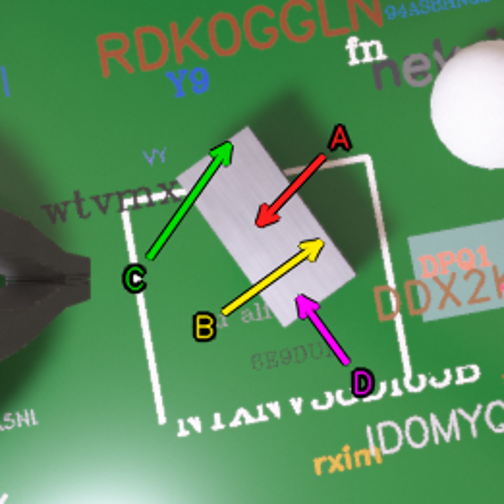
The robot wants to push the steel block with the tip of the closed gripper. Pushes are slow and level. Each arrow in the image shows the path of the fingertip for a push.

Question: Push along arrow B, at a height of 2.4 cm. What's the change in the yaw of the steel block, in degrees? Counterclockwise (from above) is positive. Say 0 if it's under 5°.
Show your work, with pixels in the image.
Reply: The push goes from (225, 311) to (319, 243).
In the image, it goes mostly right.
The center of mass is at (270, 228).
The push's line passes below the center of mass.
Pushing right, below the center of mass, turns it counterclockwise.
Answer: 47
